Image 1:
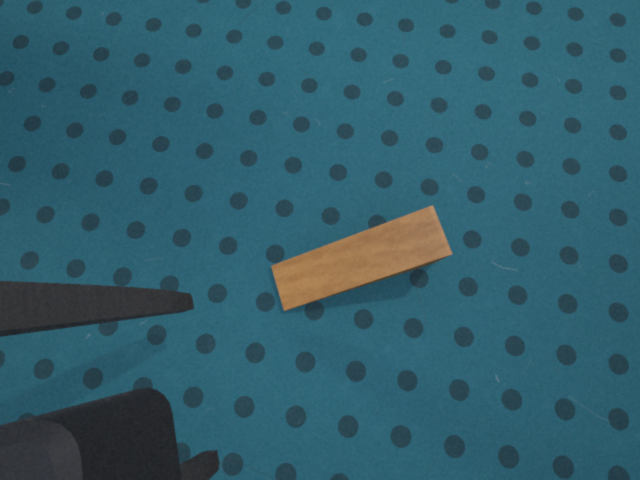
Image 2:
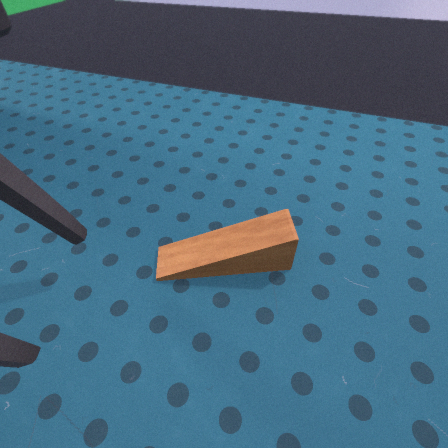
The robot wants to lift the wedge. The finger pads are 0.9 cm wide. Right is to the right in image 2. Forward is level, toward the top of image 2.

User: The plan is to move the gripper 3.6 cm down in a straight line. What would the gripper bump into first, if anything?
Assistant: The table
